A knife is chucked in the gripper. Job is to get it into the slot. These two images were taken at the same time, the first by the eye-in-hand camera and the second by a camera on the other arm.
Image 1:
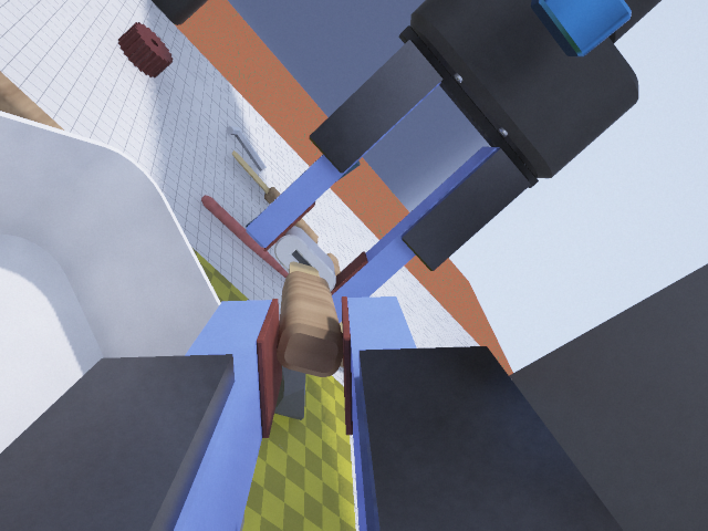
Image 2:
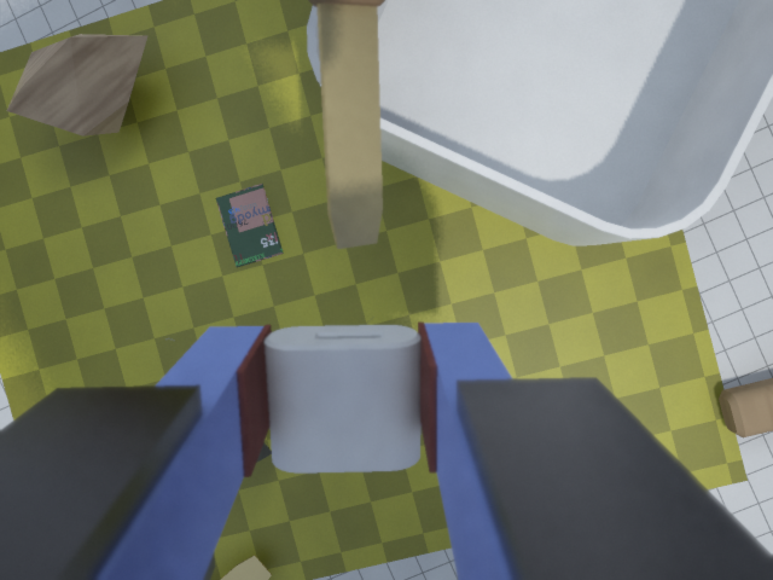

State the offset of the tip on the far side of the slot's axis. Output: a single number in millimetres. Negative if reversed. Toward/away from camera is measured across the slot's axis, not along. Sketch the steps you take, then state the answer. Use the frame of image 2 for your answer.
Tip at (357, 245), slot at (349, 335)
Gap along the axis ≈ 22.5 mm
Pushed straight in, it lands at (359, 338)
Its miss has a component of 3.9 px to the near side
Scale that way ≈ 1.33 px/mm
Offset = 3.9 / 1.33 = 2.9 mm
Answer: -2.9

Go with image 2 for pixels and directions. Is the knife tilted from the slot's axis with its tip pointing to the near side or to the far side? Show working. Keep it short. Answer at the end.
If it were straight, the knife would be seen about 80° from end-on
It's seen about 77° from end-on
Its rear end leans 80 - 77 = 3° to the near side, so its tip points to the far side
Answer: Far side

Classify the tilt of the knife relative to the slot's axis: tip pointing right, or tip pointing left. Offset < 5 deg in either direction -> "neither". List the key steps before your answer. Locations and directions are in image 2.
Tip at (357, 245)
50 mm back along its center line: (347, 8)
If it were straight, that would be at (351, 10)
The difference has a component of 3.8 px left
At about 4.82 px/mm, that's 3.8 / 4.82 = 0.8 mm
Its rear end leans asin(0.8 / 50) = 1° that way, so its tip points right
Answer: neither

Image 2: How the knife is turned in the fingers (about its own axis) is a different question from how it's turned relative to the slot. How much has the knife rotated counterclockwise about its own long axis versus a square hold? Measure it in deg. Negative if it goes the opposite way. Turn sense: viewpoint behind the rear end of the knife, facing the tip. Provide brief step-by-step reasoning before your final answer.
Across its tip, its midline runs from (337, 248) to (376, 242)
Square in the fingers, that would run from (341, 250) to (371, 241)
So it's rolled about 19° clockwise
Answer: -19

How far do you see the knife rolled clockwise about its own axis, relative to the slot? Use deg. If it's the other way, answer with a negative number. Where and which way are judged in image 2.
-30
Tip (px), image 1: (303, 264)
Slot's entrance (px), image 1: (303, 263)
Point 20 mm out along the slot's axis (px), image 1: (302, 271)
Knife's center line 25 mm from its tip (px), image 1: (304, 275)
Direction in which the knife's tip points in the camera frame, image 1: [-0.10, -0.18, 0.98]
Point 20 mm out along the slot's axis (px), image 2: (347, 254)
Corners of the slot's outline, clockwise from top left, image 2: (318, 333), (380, 332), (381, 336), (317, 338)
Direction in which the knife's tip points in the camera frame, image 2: [0.02, 0.96, 0.29]
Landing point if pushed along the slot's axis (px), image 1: (304, 255)

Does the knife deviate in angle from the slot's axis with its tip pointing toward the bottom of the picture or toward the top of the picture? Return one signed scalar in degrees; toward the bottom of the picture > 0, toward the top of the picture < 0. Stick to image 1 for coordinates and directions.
+1
